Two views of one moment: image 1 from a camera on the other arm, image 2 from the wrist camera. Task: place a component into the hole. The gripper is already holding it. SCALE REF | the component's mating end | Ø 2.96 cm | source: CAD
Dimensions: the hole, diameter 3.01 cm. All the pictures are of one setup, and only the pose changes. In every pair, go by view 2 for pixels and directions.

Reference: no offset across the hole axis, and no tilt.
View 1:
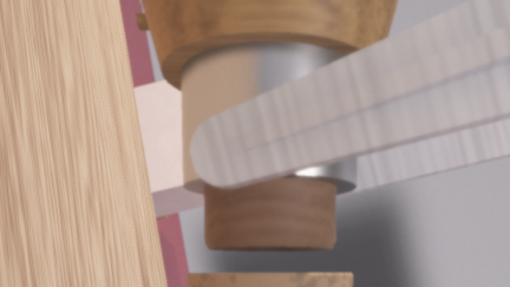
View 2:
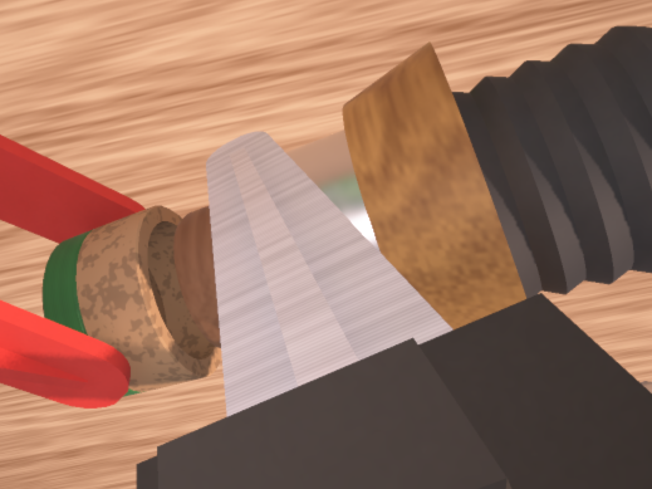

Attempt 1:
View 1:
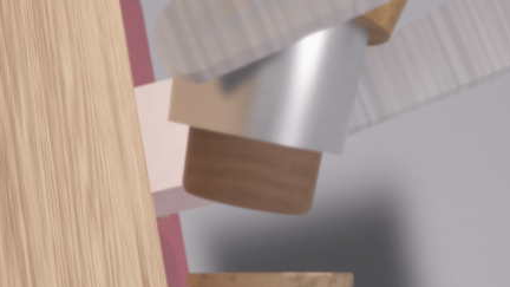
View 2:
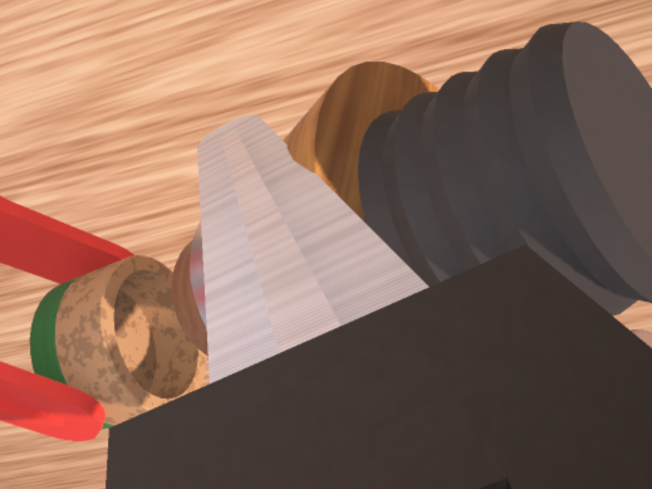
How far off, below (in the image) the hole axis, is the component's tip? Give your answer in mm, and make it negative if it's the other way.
-3.0
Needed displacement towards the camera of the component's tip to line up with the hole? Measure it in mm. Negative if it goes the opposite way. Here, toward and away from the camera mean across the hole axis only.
4.6
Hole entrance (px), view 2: [158, 332]
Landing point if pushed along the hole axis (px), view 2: [166, 316]

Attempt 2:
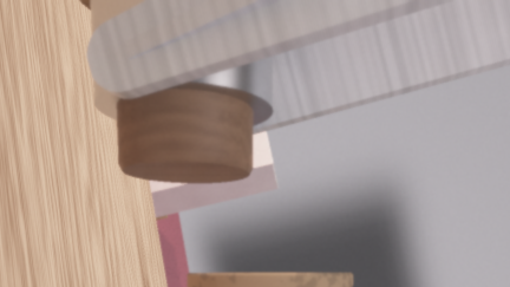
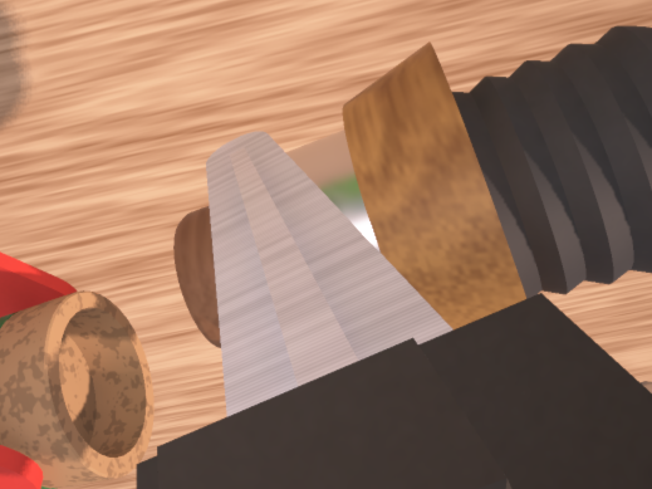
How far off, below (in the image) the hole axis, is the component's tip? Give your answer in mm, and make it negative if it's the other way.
-13.5
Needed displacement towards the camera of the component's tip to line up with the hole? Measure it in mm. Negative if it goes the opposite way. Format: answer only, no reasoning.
12.7
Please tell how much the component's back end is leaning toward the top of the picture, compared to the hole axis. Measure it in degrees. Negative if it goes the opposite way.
0.0
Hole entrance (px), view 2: [106, 379]
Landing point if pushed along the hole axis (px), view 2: [120, 308]

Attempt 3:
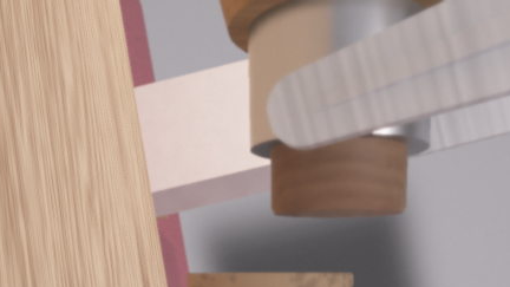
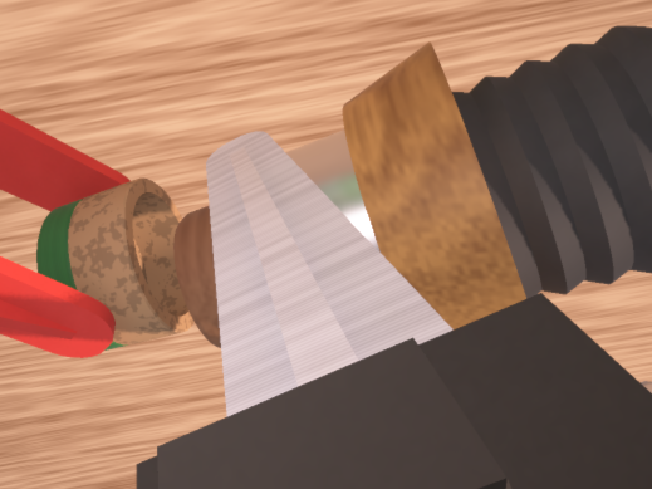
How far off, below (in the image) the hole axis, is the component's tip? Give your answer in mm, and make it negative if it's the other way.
8.5
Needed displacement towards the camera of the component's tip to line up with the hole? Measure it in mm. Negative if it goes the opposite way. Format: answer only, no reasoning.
-12.6
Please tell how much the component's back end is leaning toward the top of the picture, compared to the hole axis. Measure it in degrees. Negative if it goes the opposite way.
2.1
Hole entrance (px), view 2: [165, 253]
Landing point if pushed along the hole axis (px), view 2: [153, 296]

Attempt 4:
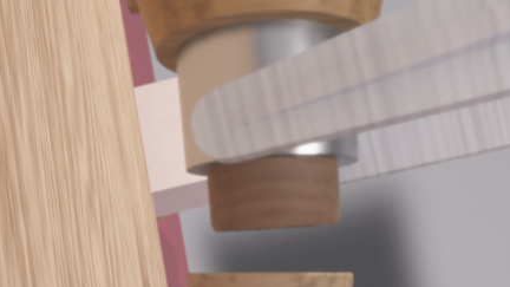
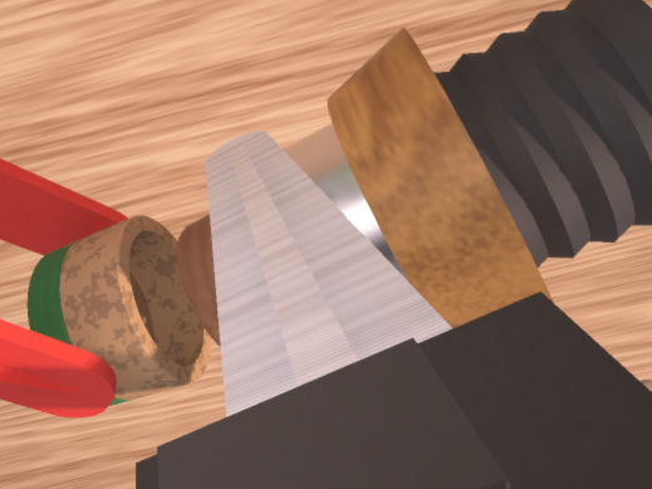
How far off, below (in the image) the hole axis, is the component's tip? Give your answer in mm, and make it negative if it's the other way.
2.2
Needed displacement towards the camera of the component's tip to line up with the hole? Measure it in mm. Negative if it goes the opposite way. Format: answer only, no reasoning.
0.3
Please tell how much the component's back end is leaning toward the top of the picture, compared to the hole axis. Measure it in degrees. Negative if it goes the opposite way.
5.1
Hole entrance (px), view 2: [169, 296]
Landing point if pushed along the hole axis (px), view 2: [173, 306]

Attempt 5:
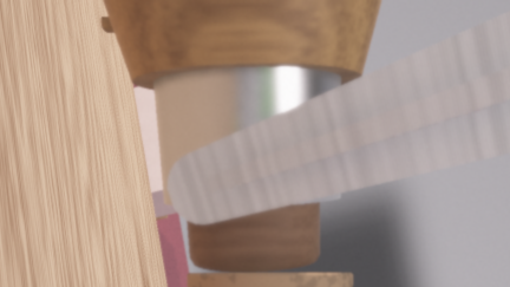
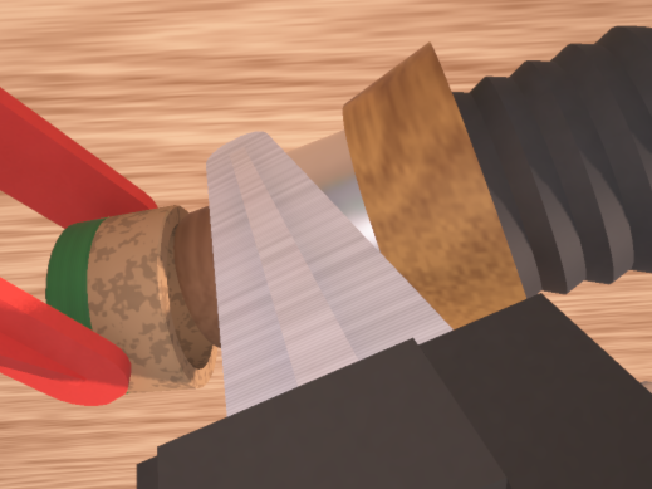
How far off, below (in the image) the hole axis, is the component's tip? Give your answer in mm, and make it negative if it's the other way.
-2.2
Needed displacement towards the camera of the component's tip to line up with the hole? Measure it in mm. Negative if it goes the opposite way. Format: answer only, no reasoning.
2.6
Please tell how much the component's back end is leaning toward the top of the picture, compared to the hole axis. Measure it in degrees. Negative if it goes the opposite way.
8.7
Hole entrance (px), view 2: [192, 294]
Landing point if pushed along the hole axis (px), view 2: [194, 283]
